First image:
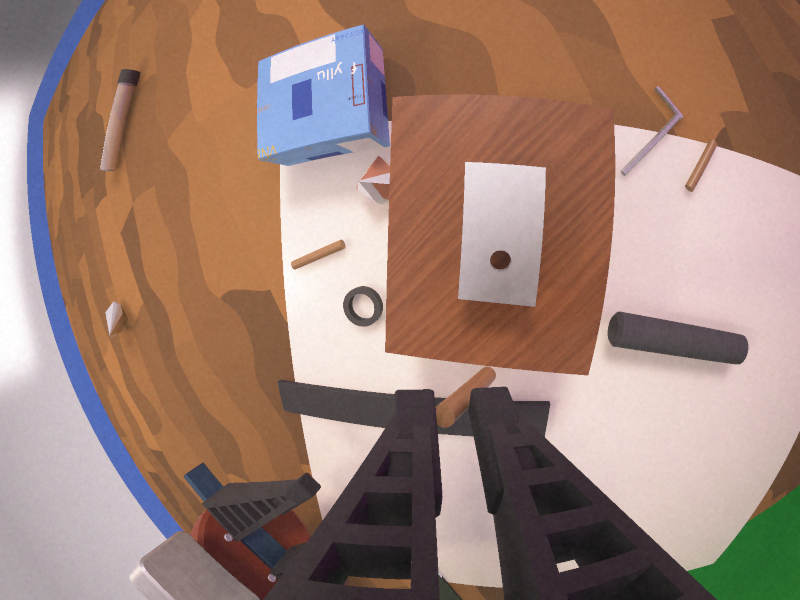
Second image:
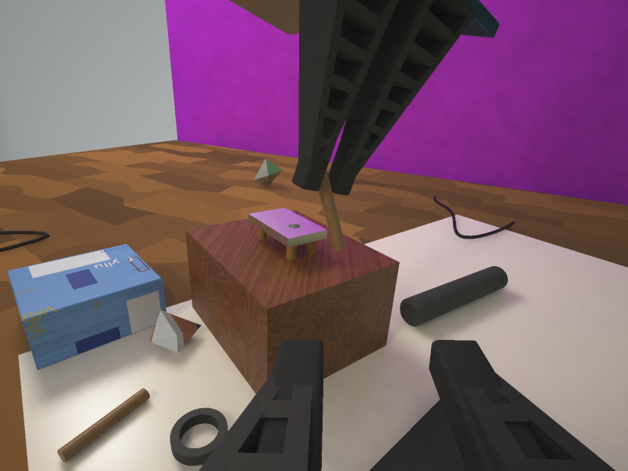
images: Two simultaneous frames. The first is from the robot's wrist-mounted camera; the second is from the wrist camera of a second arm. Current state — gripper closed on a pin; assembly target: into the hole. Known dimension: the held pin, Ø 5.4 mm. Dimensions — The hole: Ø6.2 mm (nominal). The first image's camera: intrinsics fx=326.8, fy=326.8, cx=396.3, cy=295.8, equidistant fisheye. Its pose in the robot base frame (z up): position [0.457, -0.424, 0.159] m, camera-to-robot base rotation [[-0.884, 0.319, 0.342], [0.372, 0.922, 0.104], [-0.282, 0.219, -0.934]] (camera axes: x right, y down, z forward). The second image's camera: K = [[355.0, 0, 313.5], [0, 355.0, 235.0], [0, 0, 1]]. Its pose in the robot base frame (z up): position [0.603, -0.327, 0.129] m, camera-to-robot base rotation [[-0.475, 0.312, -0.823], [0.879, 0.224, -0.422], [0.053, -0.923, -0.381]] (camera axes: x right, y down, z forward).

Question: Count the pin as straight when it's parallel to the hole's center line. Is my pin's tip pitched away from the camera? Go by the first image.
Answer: Yes.
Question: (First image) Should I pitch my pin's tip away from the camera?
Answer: No.
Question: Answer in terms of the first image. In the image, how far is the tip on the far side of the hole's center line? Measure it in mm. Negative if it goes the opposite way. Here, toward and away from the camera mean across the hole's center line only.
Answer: 34.4
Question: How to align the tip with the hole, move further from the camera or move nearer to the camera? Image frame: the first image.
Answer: nearer
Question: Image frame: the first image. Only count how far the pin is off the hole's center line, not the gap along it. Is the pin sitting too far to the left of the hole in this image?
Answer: Yes
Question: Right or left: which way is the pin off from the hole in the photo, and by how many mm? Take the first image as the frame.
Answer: Left, 4.2 mm
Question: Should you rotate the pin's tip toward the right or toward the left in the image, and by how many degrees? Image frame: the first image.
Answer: Toward the left, 14°
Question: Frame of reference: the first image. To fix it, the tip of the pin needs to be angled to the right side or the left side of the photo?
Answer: It needs to be angled to the left side.
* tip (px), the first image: (487, 375)
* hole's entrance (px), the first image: (500, 261)
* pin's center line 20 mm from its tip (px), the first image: (465, 395)
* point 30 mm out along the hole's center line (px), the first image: (504, 278)
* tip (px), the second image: (339, 247)
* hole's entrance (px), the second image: (294, 226)
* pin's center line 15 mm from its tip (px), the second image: (331, 216)
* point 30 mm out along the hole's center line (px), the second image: (296, 166)
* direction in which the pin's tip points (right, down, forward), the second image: [0.25, 0.88, 0.41]
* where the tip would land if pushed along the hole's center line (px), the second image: (339, 251)
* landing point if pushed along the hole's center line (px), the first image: (487, 372)
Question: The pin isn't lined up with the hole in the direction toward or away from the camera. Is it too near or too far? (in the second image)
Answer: Too near
